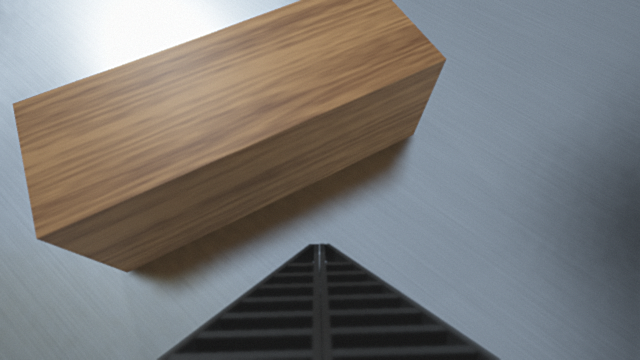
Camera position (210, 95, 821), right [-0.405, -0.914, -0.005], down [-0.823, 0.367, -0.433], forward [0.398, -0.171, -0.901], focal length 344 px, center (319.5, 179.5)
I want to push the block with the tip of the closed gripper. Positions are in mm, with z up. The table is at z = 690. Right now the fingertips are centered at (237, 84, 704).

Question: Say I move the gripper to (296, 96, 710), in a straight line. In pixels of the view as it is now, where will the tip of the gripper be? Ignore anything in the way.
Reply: (228, 123)

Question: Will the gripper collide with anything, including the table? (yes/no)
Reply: yes

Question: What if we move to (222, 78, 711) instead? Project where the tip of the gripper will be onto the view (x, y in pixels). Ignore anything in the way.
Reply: (355, 282)
